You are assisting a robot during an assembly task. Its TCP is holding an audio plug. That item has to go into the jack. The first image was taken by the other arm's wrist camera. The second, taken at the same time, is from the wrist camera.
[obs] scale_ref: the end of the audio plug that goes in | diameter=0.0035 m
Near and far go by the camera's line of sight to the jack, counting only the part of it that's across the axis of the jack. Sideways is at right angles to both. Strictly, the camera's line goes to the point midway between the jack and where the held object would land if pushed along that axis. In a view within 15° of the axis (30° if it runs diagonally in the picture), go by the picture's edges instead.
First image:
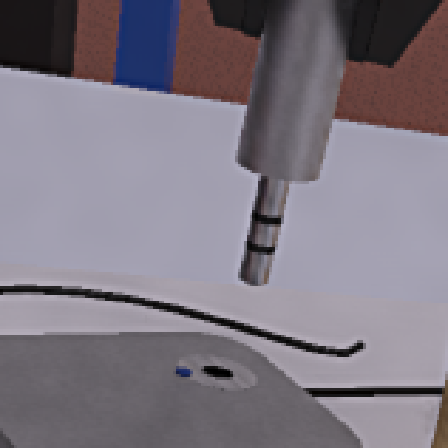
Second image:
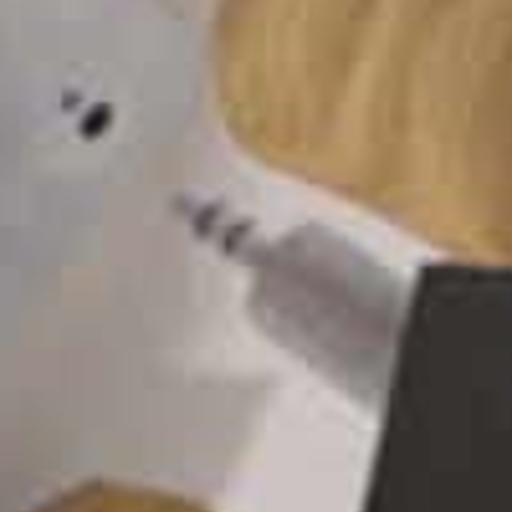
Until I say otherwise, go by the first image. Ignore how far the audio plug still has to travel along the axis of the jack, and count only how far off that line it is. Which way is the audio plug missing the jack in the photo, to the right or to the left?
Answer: It's missing it to the right.
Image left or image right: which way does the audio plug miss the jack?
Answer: Image right
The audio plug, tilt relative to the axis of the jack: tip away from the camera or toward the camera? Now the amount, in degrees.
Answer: 0°
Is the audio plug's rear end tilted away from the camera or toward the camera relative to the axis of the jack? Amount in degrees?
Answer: 0°
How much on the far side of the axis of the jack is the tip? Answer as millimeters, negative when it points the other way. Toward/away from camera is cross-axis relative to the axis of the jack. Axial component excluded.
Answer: -0.3
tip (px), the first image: (252, 282)
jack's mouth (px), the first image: (217, 372)
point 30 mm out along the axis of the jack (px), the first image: (272, 129)
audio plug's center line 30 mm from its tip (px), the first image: (308, 27)
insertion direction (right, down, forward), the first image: [-0.21, 0.89, 0.40]
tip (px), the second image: (179, 197)
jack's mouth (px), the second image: (96, 121)
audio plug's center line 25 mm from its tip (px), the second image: (386, 343)
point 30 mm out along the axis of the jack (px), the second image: (327, 282)
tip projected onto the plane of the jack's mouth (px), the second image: (94, 137)
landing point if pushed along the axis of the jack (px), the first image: (230, 376)
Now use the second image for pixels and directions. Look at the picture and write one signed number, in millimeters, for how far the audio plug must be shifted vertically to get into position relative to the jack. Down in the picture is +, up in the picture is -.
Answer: -1.3 mm
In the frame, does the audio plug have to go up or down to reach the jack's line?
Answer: It has to go up in the frame.
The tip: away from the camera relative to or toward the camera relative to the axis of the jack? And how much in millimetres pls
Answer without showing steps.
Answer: away, 1.1 mm
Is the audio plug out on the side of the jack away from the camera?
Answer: Yes
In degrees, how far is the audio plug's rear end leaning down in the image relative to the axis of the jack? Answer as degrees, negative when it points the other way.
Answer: 0
